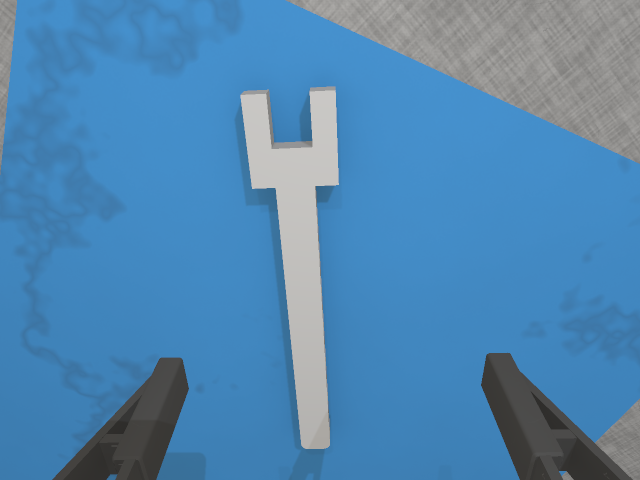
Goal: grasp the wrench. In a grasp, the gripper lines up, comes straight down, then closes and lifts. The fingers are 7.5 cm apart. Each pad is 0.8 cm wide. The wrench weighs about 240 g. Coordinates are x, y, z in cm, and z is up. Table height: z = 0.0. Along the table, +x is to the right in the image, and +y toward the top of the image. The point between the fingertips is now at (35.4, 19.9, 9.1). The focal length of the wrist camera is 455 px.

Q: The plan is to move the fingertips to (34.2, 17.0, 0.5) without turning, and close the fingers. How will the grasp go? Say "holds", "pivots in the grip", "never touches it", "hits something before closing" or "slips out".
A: holds
